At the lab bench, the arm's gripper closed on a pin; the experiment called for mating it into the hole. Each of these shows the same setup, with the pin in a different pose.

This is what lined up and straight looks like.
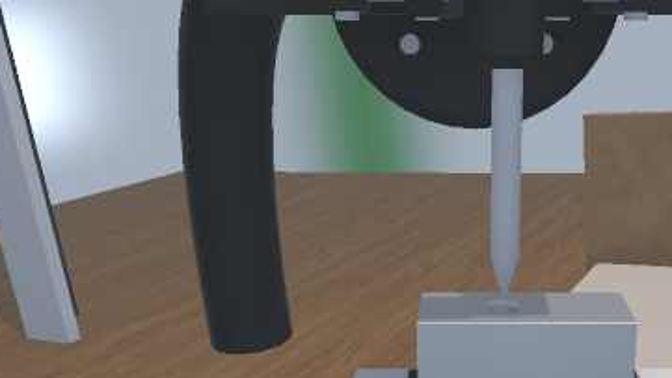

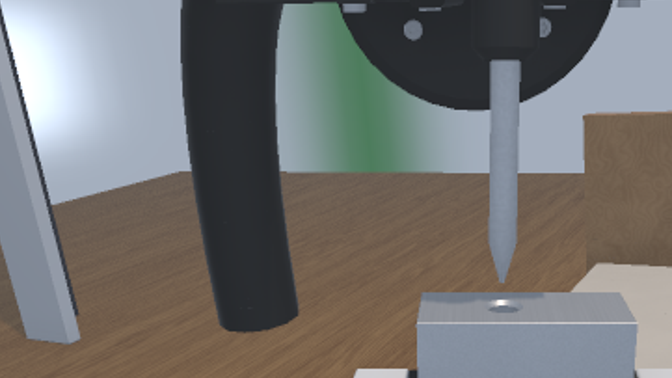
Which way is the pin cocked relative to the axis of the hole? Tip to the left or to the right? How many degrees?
0°

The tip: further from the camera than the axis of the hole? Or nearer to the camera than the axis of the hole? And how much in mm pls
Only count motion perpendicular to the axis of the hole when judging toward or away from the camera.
further, 5 mm
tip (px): (502, 282)
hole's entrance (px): (503, 306)
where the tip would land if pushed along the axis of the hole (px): (501, 297)
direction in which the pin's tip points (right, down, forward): [0.00, 0.96, 0.27]

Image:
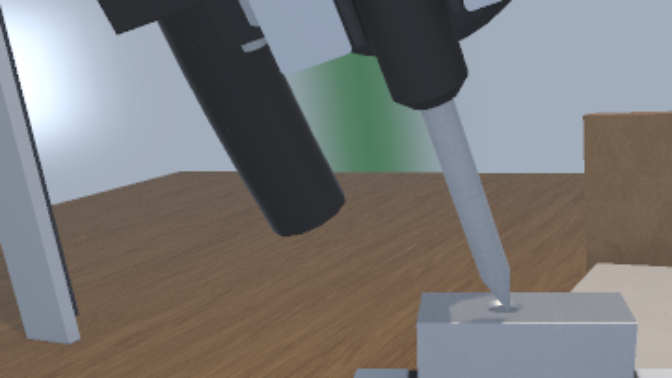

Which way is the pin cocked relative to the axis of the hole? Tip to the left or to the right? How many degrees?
right, 16°

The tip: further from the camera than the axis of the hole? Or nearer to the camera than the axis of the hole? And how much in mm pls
nearer, 6 mm
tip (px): (507, 308)
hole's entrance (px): (503, 306)
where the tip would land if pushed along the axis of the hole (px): (507, 319)
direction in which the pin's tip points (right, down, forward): [0.30, 0.77, 0.57]

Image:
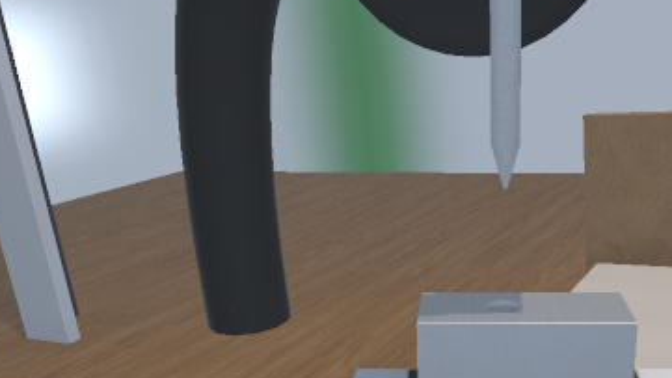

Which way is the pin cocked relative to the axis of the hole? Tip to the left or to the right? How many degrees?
right, 1°

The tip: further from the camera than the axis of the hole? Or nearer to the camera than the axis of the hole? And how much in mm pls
further, 2 mm
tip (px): (505, 188)
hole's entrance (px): (503, 306)
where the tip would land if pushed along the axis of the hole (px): (503, 302)
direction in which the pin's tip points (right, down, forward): [0.01, 0.94, 0.34]
